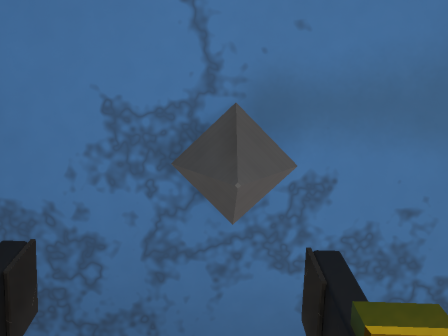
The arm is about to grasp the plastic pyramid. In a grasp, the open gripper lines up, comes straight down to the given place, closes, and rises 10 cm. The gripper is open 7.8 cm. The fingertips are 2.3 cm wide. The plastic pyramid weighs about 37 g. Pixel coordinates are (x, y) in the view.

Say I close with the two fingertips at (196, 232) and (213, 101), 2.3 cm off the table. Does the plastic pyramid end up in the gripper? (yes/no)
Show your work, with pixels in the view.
Way in: clear.
The fingers overlap it by 1.1 cm from their tips.
They meet a corner or a slope.
That's too steep for friction to hold.
Answer: no
